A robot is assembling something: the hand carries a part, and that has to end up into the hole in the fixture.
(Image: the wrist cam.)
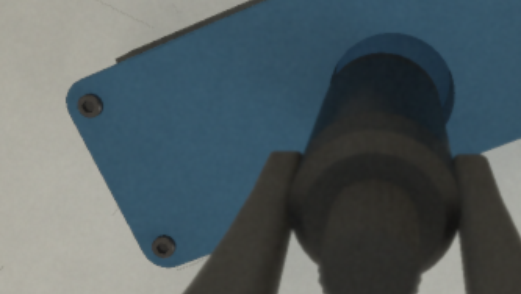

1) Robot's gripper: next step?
Tilt the part's rear end 3° up in the image, pivoting on its leading end. Move the part 0.17 cm right and 0.11 cm up in the image. Then push it straight in.
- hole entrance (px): (391, 95)
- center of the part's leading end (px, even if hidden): (382, 105)
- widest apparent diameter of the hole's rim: 126 px
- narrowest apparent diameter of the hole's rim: 121 px
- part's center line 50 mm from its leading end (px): (371, 244)
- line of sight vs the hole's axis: 14°
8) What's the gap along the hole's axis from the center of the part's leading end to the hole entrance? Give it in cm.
Unclear when looking along the axis: roughly 0.00 to 0.60 cm. A side view would settle it.
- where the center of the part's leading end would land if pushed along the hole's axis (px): (383, 100)
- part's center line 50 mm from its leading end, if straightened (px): (371, 219)
